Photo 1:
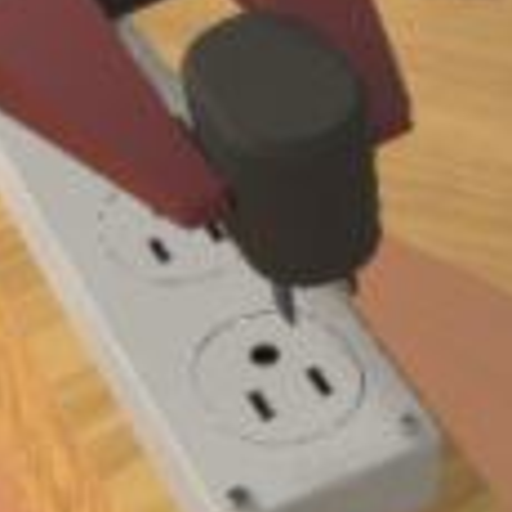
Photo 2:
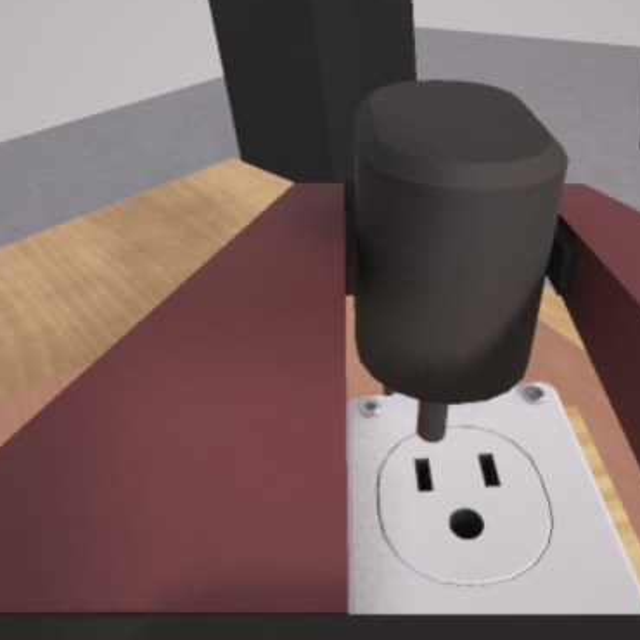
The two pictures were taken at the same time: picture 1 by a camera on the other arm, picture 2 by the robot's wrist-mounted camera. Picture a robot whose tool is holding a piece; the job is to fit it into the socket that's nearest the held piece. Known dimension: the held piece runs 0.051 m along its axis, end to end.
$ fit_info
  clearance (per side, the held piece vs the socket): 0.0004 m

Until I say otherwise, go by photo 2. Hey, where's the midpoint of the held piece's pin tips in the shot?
[426, 406]

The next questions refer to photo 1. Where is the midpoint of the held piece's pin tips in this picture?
[303, 282]

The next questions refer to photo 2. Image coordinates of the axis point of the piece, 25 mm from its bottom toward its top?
[437, 284]

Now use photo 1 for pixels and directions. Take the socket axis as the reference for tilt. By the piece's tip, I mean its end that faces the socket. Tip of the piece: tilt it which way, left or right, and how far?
6° to the left

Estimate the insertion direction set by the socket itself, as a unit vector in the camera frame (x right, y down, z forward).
[0.04, 0.64, 0.77]

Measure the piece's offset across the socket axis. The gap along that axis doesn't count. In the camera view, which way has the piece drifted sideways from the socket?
To the right

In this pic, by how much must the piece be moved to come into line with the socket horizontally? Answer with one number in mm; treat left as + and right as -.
+4.9 mm

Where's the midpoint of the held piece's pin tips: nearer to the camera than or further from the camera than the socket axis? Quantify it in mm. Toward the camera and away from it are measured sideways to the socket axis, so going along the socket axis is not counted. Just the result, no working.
Further, 2.4 mm

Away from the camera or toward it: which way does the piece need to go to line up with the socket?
toward

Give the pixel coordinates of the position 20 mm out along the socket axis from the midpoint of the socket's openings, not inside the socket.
[277, 304]

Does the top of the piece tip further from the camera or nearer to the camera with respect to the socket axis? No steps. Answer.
Nearer

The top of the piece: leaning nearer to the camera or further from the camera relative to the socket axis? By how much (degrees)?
Nearer, 3°

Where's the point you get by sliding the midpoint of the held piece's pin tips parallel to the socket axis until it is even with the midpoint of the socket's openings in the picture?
[303, 365]

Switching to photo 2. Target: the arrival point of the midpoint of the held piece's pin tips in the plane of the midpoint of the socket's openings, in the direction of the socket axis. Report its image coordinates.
[431, 496]

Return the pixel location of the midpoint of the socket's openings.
[460, 494]

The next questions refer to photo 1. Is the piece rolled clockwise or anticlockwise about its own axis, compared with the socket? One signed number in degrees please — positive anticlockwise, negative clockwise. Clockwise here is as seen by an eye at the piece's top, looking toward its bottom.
0

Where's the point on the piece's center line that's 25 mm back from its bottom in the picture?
[289, 187]

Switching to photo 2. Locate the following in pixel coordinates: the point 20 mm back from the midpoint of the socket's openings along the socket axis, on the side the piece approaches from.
[458, 418]

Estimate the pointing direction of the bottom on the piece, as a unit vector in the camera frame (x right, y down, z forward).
[0.00, 0.88, 0.48]

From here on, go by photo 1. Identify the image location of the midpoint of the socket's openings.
[278, 375]

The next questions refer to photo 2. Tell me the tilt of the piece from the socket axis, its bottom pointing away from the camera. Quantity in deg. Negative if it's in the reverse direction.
-1

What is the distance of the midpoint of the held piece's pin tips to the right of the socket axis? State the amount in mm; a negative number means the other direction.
-5.5
